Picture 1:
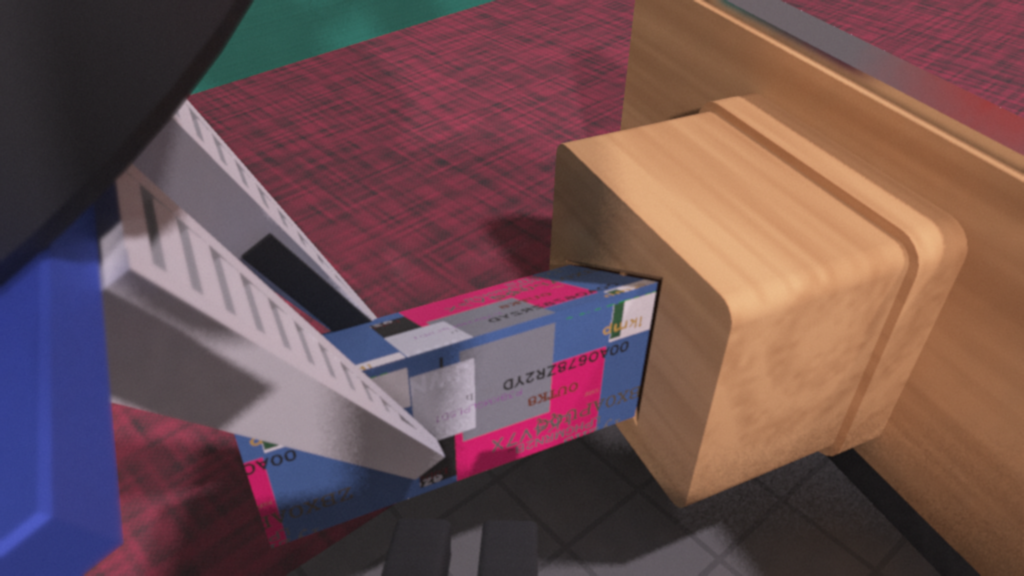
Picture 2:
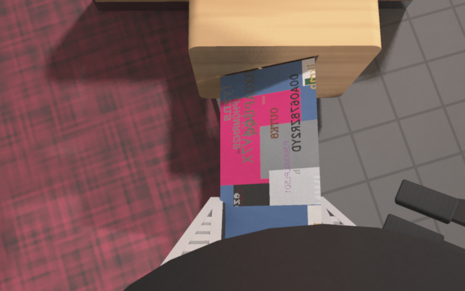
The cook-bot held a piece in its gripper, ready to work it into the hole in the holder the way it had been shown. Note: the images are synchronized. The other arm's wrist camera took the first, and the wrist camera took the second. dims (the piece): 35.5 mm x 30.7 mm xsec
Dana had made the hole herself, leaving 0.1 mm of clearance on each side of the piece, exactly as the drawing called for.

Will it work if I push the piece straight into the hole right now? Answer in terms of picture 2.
Yes. It's lined up and straight, so push it straight in.
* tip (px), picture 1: (617, 321)
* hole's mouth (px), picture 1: (618, 321)
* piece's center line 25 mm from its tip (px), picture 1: (504, 357)
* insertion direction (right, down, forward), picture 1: [0.91, -0.25, 0.33]
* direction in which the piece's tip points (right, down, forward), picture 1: [0.91, -0.26, 0.33]
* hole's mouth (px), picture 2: (276, 76)
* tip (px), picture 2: (276, 77)
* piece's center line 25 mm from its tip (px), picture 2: (278, 144)
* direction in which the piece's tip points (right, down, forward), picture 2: [-0.01, -0.98, 0.18]
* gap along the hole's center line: 0.2 mm
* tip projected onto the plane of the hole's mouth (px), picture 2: (276, 76)
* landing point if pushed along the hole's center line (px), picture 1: (618, 321)
